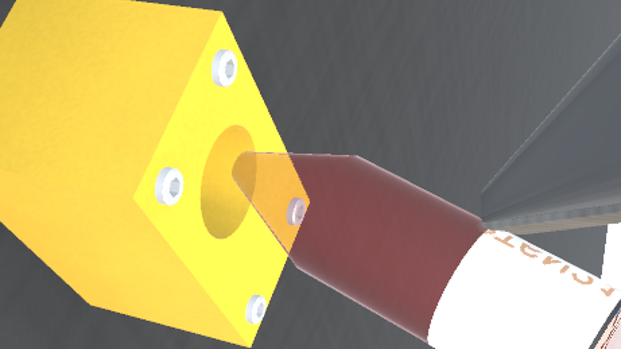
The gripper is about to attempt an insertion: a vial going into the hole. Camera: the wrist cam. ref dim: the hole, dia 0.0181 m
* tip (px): [241, 165]
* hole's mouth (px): [229, 182]
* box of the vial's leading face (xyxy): [231, 151, 250, 179]
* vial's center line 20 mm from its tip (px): [364, 232]
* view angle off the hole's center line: 62 deg
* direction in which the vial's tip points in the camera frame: [-0.81, -0.48, 0.34]
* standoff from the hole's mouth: 10.8 mm
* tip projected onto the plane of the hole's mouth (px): [172, 152]
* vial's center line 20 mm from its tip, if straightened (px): [380, 192]
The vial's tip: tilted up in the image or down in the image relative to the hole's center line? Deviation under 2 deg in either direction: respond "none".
up
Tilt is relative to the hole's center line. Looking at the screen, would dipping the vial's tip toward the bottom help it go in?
Yes
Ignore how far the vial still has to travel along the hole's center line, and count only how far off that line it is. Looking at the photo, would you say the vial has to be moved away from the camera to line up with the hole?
Yes
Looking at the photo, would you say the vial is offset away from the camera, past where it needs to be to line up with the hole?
No
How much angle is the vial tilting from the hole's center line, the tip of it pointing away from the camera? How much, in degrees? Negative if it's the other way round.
2
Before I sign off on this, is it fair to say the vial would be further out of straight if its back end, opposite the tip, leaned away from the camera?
No
